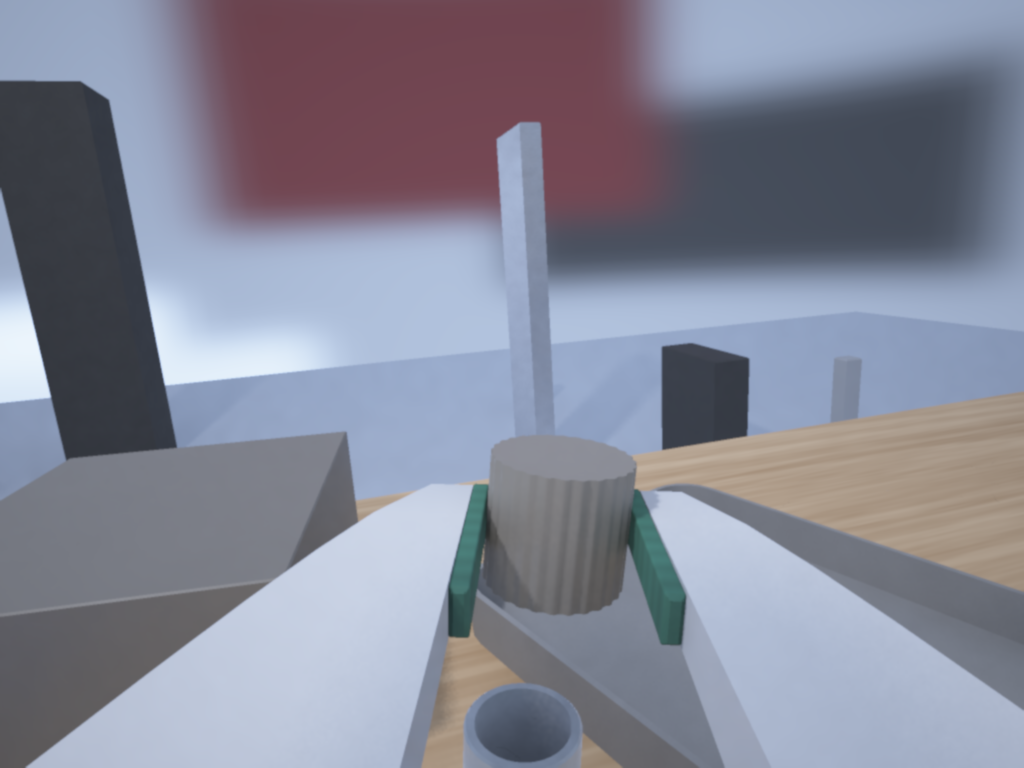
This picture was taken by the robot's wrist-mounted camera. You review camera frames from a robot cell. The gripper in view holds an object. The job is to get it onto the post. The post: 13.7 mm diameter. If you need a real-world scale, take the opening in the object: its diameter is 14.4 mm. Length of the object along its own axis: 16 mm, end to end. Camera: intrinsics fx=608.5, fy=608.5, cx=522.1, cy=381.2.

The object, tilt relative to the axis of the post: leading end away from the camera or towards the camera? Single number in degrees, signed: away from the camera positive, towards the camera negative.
-1.4

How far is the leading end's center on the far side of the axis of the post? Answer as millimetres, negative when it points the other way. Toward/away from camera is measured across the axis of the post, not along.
10.6

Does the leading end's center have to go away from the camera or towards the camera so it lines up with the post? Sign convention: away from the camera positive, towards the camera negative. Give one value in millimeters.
-10.6

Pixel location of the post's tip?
(523, 722)

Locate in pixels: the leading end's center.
(552, 575)

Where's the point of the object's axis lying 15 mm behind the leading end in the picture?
(562, 464)

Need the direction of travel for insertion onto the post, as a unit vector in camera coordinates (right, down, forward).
[-0.03, 0.98, 0.21]

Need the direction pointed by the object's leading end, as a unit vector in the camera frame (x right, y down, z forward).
[-0.08, 0.98, 0.19]

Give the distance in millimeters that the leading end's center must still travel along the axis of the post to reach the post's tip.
12.7 mm

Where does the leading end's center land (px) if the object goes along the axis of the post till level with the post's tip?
(548, 663)
